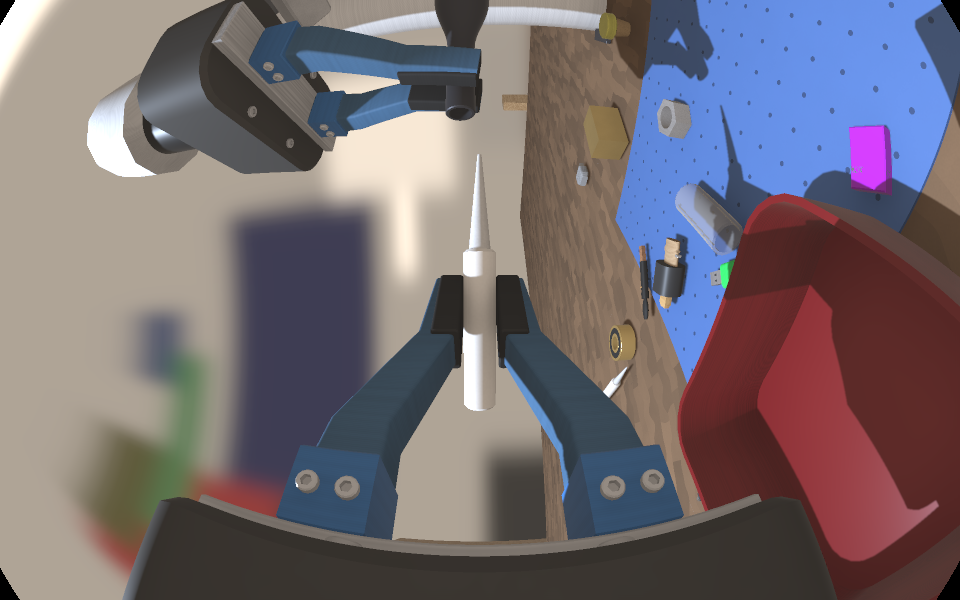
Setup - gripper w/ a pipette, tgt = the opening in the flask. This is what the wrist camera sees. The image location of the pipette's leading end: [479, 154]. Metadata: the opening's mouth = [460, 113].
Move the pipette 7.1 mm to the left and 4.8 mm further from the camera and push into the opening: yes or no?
No. Swing the pipette's tail end 3 degrees nearer to the camera, pivoting on its tip. Then make that move, and slide it straight in.
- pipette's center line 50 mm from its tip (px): [479, 293]
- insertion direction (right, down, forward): [-0.01, -1.00, 0.03]
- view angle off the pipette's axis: 68 degrees
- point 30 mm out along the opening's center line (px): [460, 182]
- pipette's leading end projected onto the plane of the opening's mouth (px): [478, 107]
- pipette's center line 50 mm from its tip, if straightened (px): [481, 293]
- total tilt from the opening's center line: 3 degrees
